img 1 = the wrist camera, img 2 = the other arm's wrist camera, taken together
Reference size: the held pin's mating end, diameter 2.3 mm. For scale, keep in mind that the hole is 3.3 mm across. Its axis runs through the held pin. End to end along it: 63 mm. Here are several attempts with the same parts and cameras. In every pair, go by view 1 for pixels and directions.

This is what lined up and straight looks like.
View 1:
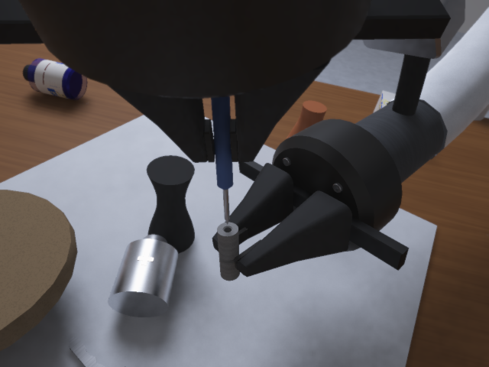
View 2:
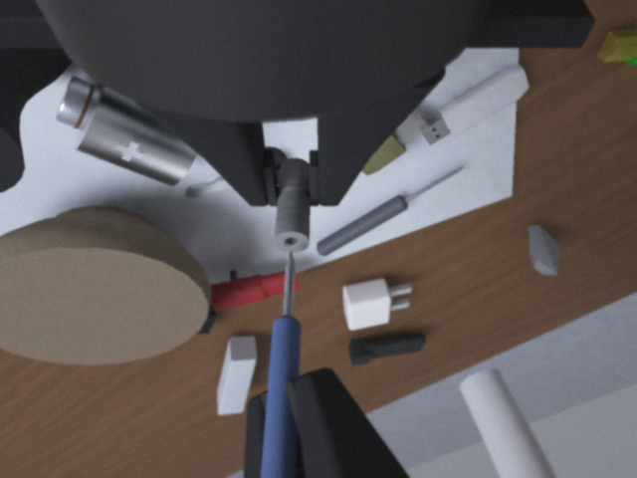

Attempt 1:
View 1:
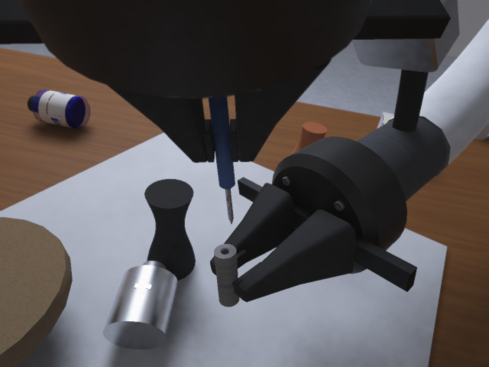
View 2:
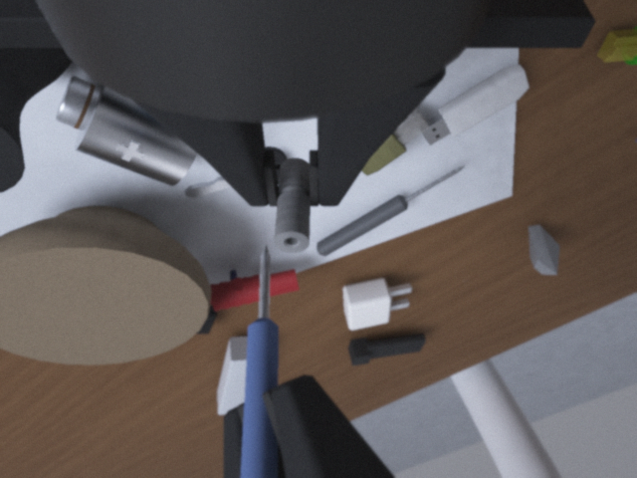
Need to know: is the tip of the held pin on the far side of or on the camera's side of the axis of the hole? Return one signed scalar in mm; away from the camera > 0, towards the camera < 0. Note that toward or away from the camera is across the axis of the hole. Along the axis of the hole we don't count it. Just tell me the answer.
9.1
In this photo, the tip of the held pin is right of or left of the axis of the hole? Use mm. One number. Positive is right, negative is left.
3.7

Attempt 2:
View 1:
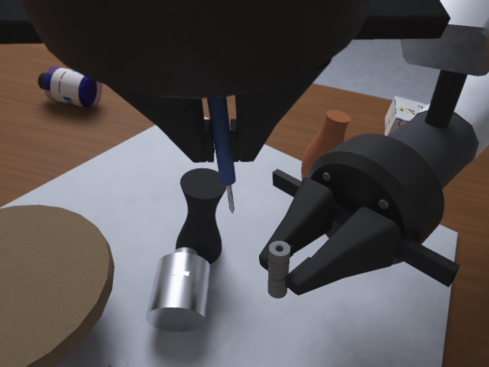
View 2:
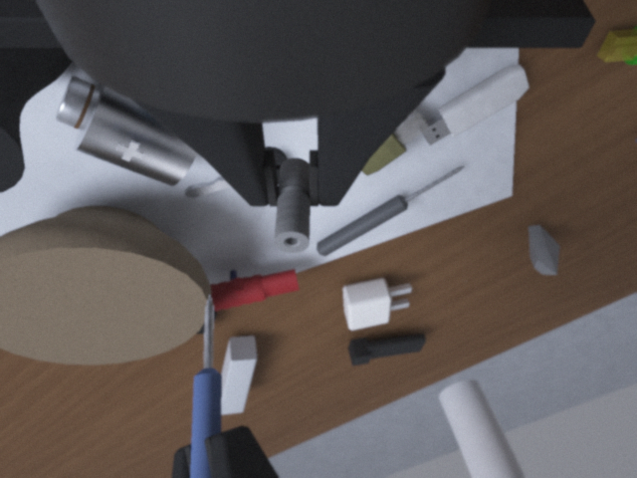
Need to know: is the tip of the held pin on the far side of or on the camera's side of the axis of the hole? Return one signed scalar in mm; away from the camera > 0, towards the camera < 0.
10.2
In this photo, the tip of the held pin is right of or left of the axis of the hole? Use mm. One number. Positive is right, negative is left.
-20.9

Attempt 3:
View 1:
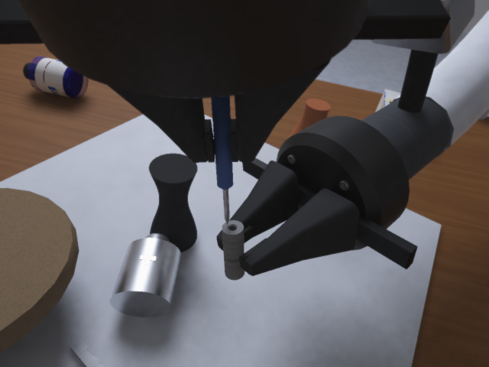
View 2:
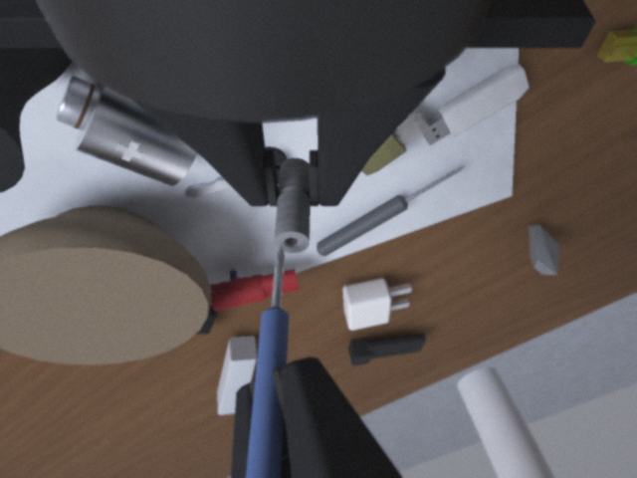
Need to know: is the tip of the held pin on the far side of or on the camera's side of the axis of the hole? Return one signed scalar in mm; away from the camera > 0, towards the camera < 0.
2.0
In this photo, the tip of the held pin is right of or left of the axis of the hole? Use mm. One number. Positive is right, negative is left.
-2.2

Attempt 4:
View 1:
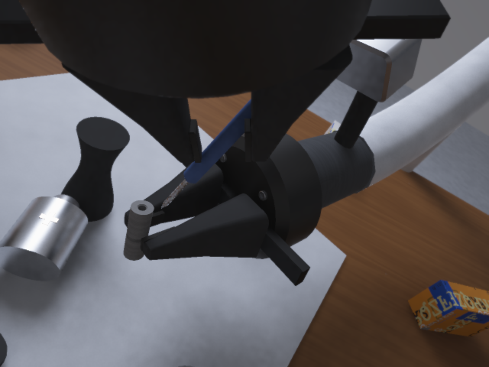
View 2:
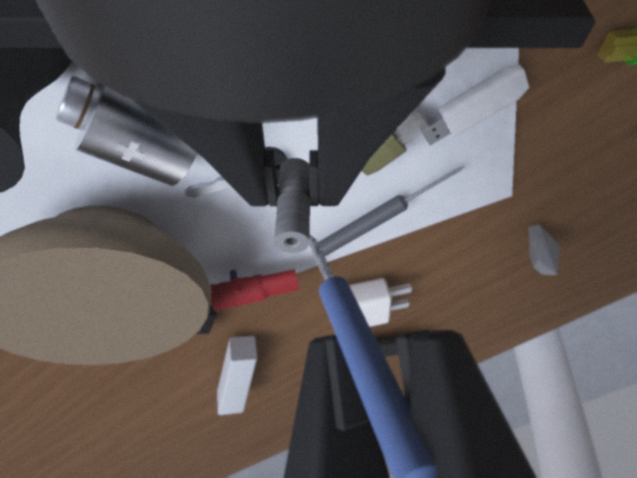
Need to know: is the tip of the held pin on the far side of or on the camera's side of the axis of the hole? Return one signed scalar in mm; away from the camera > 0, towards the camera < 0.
-0.9
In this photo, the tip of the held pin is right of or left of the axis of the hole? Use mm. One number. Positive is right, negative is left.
7.7
